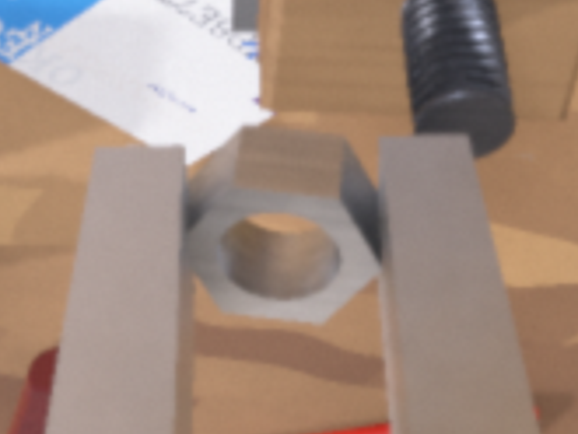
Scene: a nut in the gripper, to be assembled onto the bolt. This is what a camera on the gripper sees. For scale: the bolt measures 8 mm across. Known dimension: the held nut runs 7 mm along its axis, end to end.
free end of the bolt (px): [465, 129]
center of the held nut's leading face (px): [286, 190]
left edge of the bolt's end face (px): [414, 133]
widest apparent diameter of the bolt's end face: 102 px
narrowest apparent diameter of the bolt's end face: 68 px
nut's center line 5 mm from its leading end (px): [280, 239]
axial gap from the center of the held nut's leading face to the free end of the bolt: 3 mm
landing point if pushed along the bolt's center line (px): [285, 161]
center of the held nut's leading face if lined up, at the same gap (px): [469, 157]
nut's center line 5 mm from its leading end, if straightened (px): [288, 244]
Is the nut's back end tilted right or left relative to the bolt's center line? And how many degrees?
left, 6 deg
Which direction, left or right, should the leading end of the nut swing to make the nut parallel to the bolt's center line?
left
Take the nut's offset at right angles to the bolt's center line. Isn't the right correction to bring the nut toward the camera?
Yes
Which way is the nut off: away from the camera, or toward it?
away
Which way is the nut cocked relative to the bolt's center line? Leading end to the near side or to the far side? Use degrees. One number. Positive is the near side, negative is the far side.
-7
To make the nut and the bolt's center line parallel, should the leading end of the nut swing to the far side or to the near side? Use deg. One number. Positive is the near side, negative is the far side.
7
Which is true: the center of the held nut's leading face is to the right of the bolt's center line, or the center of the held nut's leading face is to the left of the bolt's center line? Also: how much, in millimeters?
left, 14 mm
